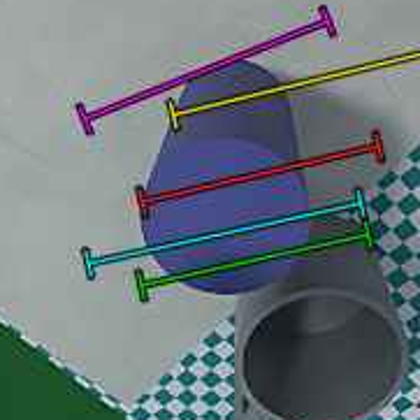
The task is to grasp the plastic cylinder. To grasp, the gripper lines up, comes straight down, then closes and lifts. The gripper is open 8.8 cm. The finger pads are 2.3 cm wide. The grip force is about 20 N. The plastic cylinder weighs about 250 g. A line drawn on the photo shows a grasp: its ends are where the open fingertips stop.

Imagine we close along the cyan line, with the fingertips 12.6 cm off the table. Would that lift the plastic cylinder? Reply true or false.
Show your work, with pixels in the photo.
Open fingertips: (88, 263) and (360, 203)
Way in: clear.
Between the pads: nothing. They close 0.6 cm short of it.
Answer: false
